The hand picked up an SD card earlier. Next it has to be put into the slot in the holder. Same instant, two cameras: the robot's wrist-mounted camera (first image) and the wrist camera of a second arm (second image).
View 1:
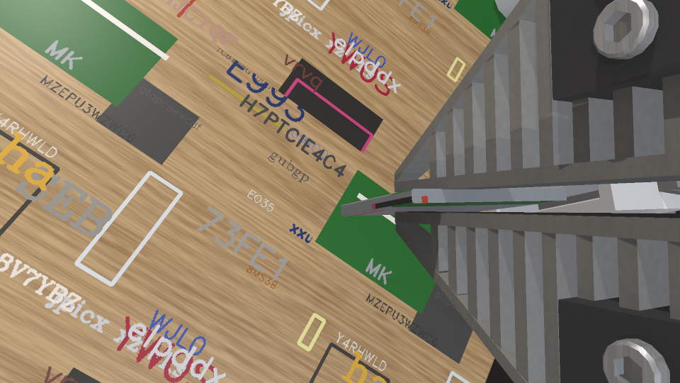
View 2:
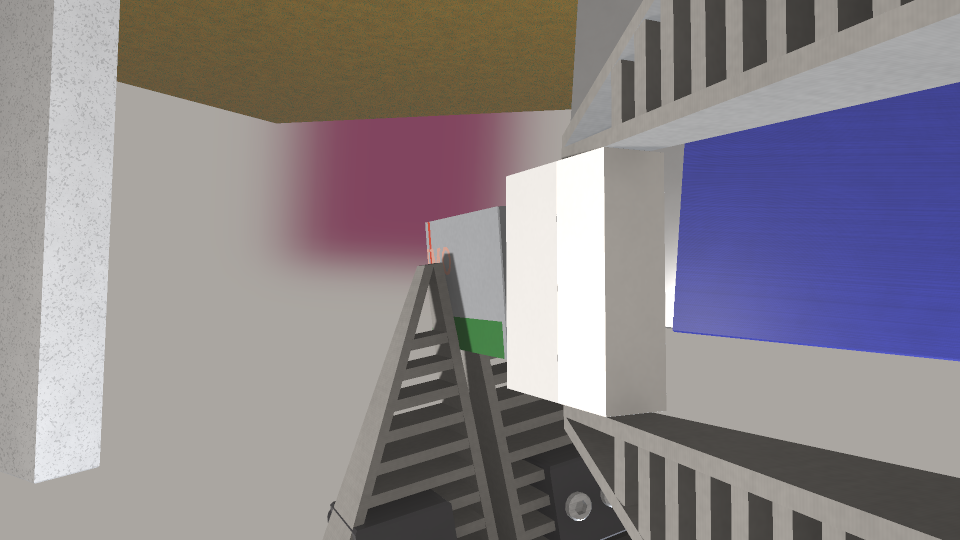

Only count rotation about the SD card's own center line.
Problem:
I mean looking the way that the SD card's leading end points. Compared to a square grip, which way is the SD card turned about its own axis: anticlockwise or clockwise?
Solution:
Anticlockwise
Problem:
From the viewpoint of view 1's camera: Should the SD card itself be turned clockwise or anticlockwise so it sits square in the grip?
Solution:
Clockwise
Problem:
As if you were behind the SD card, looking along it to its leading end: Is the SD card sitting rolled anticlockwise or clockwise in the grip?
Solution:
Anticlockwise
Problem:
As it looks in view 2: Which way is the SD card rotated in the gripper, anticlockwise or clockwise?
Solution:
Clockwise
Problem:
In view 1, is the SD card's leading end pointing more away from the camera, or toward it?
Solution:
Away
